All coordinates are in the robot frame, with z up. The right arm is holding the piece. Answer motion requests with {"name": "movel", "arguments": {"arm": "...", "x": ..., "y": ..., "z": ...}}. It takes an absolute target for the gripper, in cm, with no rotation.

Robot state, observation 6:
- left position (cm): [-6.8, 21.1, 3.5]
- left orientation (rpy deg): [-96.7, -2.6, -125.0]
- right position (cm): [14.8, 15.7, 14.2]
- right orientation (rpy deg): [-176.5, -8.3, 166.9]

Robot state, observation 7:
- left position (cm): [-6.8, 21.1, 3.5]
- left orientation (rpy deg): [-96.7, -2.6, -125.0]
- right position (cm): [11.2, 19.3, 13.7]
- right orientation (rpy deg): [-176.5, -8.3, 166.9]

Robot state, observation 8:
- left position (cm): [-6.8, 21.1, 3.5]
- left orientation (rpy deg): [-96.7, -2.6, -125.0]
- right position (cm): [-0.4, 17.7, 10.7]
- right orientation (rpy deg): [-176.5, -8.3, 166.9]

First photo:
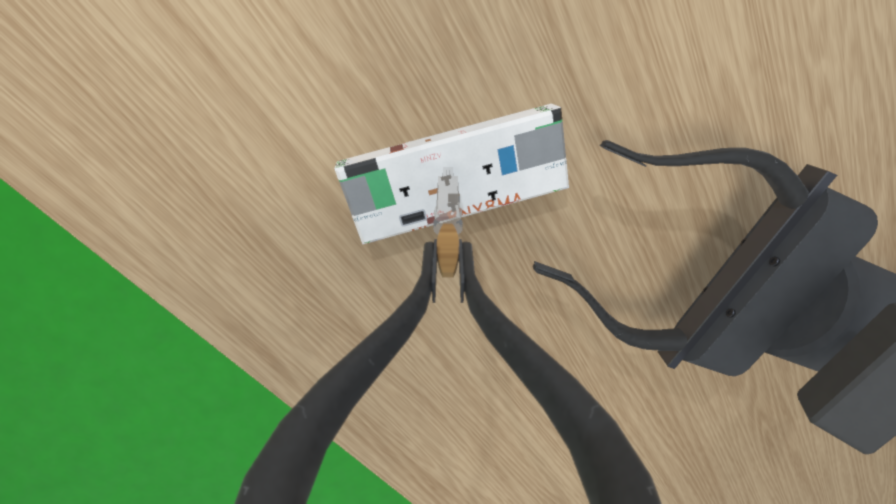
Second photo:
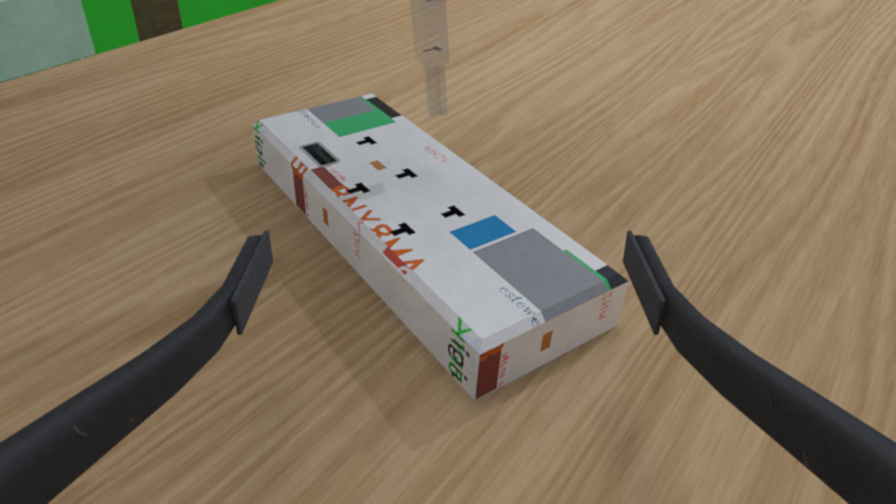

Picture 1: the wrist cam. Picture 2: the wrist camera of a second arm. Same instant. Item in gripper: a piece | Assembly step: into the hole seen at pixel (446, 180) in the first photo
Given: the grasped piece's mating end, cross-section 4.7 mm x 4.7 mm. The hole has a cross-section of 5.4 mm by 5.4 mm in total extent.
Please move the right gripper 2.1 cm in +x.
{"name": "movel", "arguments": {"arm": "right", "x": 1.7, "y": 17.7, "z": 10.7}}
